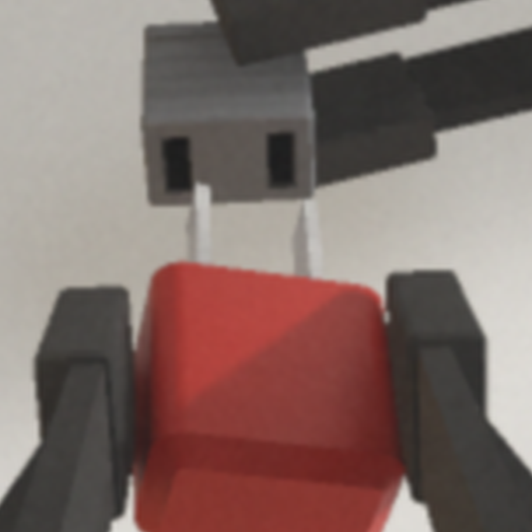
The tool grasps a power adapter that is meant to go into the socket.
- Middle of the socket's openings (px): (229, 163)
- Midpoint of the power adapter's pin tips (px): (250, 210)
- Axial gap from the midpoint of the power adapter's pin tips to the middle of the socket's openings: 11.6 mm
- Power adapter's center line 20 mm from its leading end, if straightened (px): (256, 322)

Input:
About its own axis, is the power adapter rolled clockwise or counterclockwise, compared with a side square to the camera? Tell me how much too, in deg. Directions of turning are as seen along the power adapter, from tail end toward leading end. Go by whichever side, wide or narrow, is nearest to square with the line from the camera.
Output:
15° clockwise

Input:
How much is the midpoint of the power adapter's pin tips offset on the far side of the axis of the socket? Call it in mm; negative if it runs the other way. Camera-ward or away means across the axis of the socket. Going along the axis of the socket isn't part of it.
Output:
-1.3

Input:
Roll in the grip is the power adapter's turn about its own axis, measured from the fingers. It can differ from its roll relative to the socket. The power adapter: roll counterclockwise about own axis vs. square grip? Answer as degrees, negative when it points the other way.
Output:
-14

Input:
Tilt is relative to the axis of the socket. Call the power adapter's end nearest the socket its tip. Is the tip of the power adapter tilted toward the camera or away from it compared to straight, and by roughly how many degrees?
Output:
Toward the camera, 4°

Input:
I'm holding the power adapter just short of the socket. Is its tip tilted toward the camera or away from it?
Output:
Toward the camera.

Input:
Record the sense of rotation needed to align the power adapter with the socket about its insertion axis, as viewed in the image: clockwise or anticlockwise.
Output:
anticlockwise

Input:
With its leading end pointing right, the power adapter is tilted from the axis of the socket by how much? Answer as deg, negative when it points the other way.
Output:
0
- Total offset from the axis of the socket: 2.7 mm
